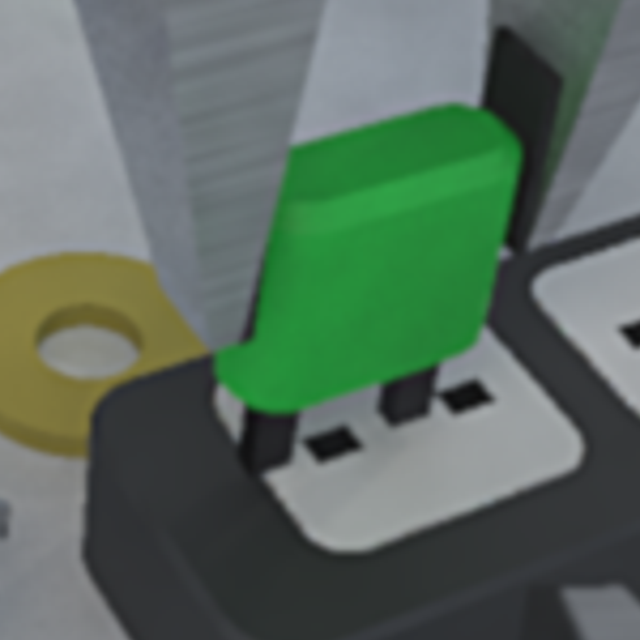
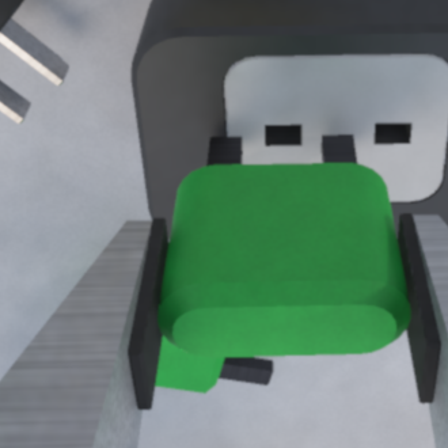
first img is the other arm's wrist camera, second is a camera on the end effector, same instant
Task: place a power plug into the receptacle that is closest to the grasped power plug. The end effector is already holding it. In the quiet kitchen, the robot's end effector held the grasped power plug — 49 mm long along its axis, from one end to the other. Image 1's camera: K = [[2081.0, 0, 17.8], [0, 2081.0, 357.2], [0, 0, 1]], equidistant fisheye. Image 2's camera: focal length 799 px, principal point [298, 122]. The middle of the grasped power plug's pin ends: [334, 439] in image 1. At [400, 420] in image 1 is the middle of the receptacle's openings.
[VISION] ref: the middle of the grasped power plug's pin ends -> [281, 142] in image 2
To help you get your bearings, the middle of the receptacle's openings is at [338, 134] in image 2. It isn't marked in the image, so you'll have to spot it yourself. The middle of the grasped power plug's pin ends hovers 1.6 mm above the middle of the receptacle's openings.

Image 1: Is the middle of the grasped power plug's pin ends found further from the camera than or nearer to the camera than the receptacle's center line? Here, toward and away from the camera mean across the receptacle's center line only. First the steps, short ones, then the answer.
Image 1: tip at [334, 439], receptacle at [400, 420]
Image 2: tip at [281, 142], receptacle at [338, 134]
Let g be the gap along the axis, d the offset away from image 1's camera, and s the offset to the right in image 1
s ≈ -8.3 mm
In image 1 it looks -4.3 mm out along the axis: 0.71 g + 0.7 d + 0.01 s = -4.3
In image 2 it looks 0.2 mm out along the axis: 0.56 g - 0.56 d + 0.6 s = 0.2
Solving: g = 1.6 mm, d = -7.6 mm
So: nearer

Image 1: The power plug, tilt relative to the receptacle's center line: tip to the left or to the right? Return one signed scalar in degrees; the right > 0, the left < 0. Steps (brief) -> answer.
Tip at [334, 439]
30 mm back along its center line: [363, 272]
If it were straight, that would be at [363, 272]
The difference has a component of 0.0 px to the right
At about 8.0 px/mm, that's 0.0 / 8.0 = 0.0 mm
Its rear end leans asin(0.0 / 30) = 0° that way
So: 0

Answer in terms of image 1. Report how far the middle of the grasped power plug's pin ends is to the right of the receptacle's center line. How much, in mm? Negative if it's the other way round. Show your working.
Tip at [334, 439], receptacle at [400, 420]
Gap along the axis ≈ 1.6 mm
Pushed straight in, it lands at [332, 447]
Its miss has a component of 61.0 px to the left
Scale that way ≈ 7.32 px/mm
Offset = 61.0 / 7.32 = 8.3 mm
So: -8.3
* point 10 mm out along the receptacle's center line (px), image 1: [411, 367]
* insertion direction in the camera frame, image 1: [-0.02, 0.72, 0.69]
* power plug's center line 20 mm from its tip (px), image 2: [282, 206]
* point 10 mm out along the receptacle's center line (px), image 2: [341, 164]
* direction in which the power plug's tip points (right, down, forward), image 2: [-0.03, -0.55, 0.84]
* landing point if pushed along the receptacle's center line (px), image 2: [281, 137]

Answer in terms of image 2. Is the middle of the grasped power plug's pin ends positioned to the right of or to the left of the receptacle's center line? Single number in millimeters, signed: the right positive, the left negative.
-11.4

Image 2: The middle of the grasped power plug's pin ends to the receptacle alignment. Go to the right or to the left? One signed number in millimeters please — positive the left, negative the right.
-11.4
